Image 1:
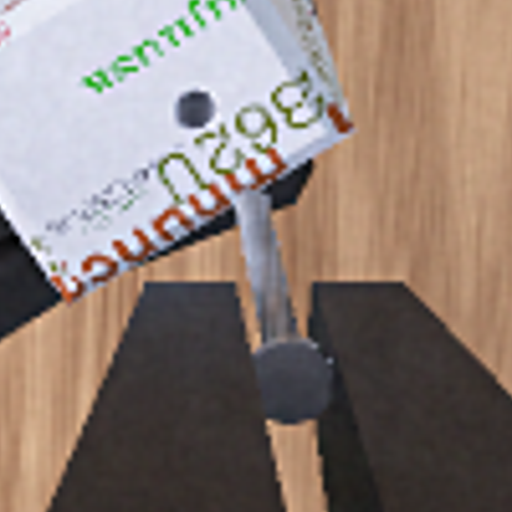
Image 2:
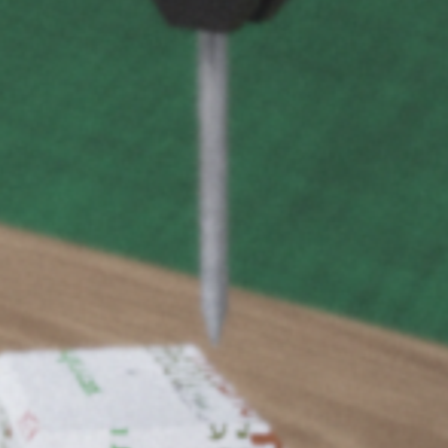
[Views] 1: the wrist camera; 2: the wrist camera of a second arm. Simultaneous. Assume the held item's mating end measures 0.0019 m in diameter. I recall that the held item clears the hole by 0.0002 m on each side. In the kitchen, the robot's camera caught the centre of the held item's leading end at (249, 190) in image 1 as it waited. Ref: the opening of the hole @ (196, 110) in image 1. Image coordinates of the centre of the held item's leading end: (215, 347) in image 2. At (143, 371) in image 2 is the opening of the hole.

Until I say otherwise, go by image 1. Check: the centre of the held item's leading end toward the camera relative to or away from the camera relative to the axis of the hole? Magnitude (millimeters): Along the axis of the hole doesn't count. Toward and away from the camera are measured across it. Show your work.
Image 1: tip at (249, 190), hole at (196, 110)
Image 2: tip at (215, 347), hole at (143, 371)
Let g be the gap along the axis, d the offset away from image 1's camera, and s the offset to the right in image 1
s ≈ 2.2 mm
In image 1 it looks 5.1 mm out along the axis: 0.31 g + 0.95 d - 0.02 s = 5.1
In image 2 it looks 1.9 mm out along the axis: 0.95 g - 0.04 d + 0.29 s = 1.9
Solving: g = 1.5 mm, d = 4.9 mm
Answer: away, 4.9 mm

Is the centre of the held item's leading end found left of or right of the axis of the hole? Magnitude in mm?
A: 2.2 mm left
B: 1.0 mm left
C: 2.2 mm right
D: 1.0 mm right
C

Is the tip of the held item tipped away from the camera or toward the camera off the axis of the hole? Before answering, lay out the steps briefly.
Tip at (249, 190)
30 mm back along its center line: (284, 355)
If it were straight, that would be at (290, 395)
The difference has a component of 39.2 px toward the camera
At about 18.59 px/mm, that's 39.2 / 18.59 = 2.1 mm
Its rear end leans asin(2.1 / 30) = 4° that way, so its tip points away from the camera
Answer: away
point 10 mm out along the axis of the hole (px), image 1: (205, 166)
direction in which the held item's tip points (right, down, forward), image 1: [0.00, -0.30, 0.95]
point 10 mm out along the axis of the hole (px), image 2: (148, 231)
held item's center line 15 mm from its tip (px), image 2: (213, 132)
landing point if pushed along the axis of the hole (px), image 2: (213, 367)
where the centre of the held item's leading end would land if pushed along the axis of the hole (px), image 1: (247, 182)
